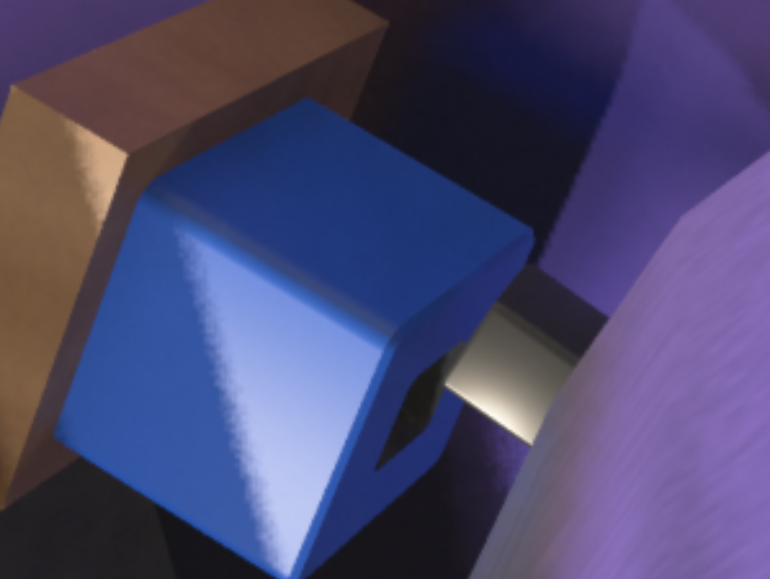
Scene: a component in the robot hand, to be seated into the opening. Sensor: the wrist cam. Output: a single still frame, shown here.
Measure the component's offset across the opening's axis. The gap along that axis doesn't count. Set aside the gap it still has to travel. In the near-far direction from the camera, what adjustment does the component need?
Move it farther from the camera.
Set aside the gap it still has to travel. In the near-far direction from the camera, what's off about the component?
It's too near the camera.
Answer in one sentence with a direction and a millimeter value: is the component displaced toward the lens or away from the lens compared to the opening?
It is displaced 6.8 mm toward the lens.
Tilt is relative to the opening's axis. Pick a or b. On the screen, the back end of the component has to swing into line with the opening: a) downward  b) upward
b
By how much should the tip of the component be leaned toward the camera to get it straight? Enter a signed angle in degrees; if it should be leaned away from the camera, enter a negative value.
-11.3°
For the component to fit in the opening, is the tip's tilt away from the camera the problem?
No
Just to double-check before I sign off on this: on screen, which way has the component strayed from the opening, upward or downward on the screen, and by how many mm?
Upward, 5.4 mm
